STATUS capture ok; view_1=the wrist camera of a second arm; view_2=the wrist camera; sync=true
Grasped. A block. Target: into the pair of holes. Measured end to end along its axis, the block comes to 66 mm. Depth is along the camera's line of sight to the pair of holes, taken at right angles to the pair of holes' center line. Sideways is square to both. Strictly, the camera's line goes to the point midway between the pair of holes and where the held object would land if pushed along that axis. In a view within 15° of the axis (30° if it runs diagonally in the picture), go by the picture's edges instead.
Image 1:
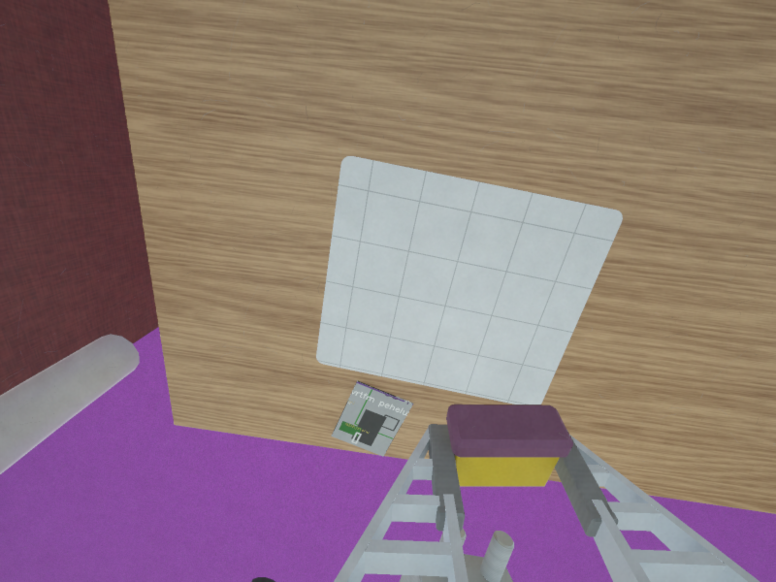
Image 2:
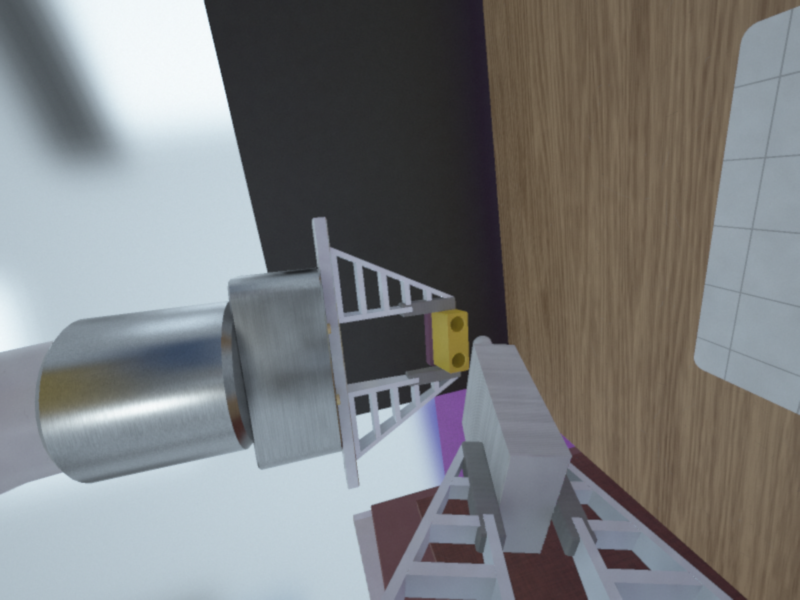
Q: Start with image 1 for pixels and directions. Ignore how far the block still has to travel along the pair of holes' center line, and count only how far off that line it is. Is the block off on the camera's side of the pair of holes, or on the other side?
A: the camera's side
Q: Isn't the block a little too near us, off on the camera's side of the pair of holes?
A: Yes
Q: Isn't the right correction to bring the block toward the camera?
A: No
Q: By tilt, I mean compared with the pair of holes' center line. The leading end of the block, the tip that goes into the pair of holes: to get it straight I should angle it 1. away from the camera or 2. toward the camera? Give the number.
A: 2
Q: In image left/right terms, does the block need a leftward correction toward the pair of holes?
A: Yes
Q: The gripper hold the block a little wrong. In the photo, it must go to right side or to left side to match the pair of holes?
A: Left side
